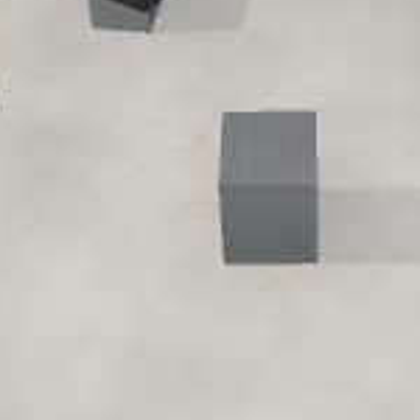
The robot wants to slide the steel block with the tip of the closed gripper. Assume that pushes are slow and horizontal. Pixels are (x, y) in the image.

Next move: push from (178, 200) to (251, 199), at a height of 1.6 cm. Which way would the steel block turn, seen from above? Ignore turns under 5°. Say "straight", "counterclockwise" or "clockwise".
straight
